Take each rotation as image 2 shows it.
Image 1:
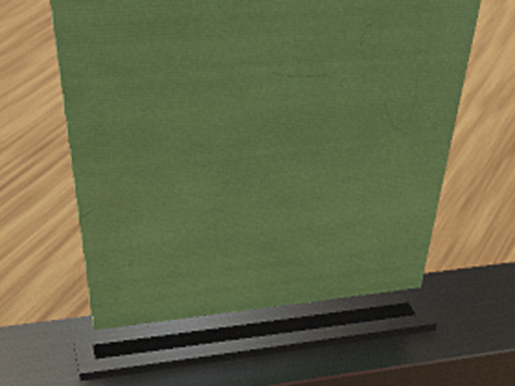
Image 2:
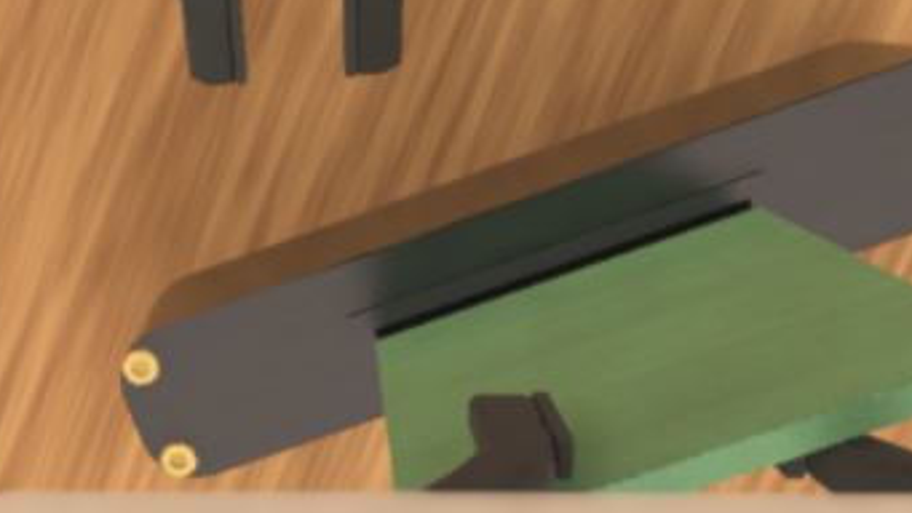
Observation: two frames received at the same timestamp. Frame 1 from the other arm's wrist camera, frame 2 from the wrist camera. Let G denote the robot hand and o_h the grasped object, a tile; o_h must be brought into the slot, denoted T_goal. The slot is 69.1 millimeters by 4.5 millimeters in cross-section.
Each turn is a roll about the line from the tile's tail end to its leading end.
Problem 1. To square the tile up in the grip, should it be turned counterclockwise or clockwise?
clockwise

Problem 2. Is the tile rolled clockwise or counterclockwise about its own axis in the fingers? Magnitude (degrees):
20 deg counterclockwise
